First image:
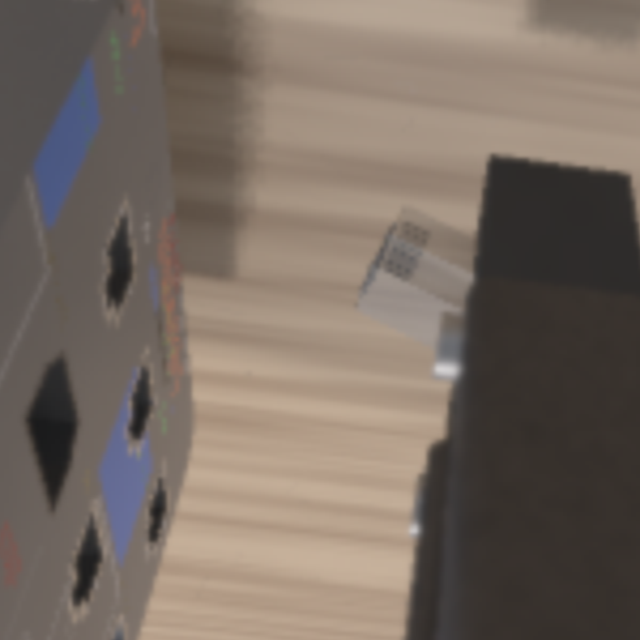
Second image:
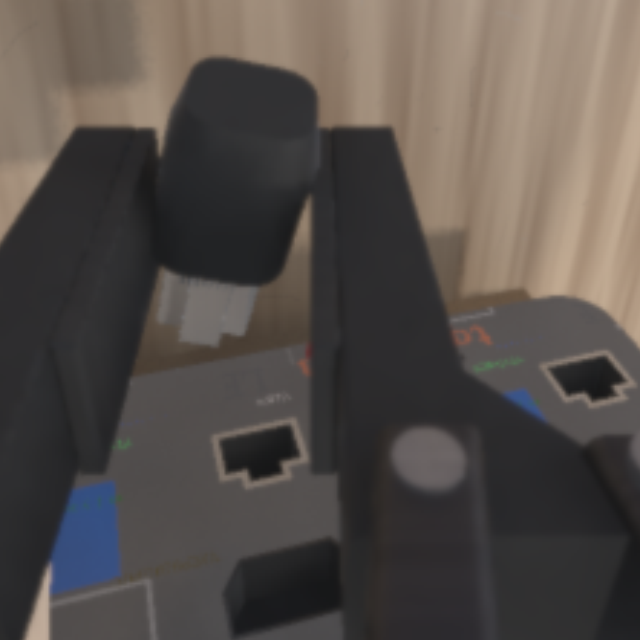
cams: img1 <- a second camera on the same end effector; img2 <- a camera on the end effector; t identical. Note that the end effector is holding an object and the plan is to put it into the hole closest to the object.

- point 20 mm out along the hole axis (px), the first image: (294, 284)
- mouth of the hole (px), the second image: (259, 448)
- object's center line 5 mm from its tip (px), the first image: (419, 276)
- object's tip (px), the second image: (203, 309)
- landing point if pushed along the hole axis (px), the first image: (116, 222)
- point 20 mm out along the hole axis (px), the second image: (254, 354)
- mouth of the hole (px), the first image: (121, 262)

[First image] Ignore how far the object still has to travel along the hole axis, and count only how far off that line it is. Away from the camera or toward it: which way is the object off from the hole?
toward

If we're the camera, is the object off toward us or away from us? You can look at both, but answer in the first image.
toward us
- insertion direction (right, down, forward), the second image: [0.00, 0.86, 0.52]

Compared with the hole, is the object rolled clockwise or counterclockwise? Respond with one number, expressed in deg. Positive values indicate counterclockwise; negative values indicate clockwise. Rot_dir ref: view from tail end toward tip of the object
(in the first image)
-15
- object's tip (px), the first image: (380, 256)

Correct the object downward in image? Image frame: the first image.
Yes

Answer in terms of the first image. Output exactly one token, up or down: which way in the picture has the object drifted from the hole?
up
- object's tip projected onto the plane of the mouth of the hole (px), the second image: (217, 456)
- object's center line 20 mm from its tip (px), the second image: (226, 212)

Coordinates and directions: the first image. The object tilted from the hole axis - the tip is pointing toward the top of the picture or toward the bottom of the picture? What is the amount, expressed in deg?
19° up

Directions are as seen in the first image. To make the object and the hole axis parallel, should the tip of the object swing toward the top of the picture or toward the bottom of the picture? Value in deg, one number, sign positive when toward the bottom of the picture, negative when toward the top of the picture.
+19
